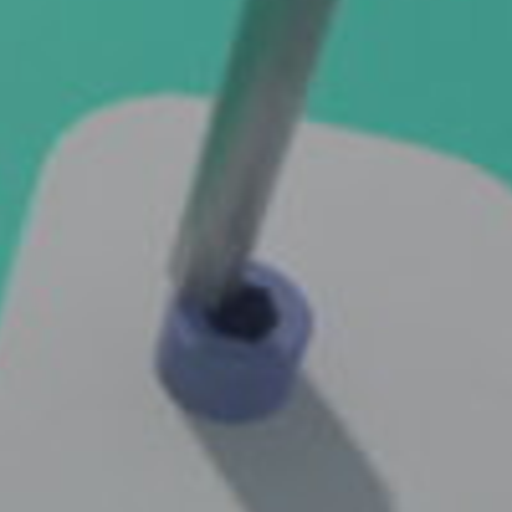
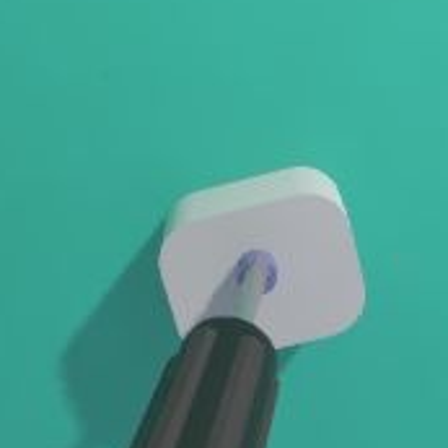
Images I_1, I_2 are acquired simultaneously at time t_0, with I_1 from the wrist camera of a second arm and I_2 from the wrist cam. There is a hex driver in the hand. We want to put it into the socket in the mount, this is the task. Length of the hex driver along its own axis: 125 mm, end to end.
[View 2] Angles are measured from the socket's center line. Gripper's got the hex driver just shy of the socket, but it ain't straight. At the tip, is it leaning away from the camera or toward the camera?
Toward
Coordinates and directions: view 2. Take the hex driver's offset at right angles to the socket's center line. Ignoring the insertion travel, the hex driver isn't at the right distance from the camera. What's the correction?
Move it farther from the camera.
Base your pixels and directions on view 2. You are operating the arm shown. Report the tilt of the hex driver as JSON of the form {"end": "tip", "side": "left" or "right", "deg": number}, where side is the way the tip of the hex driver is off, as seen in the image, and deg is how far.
{"end": "tip", "side": "right", "deg": 9.3}
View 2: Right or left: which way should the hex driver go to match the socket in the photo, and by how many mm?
Left, 1 mm
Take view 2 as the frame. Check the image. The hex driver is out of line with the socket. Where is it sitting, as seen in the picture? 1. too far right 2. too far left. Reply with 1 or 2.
1
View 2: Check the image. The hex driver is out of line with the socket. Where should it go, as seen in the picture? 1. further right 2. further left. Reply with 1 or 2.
2
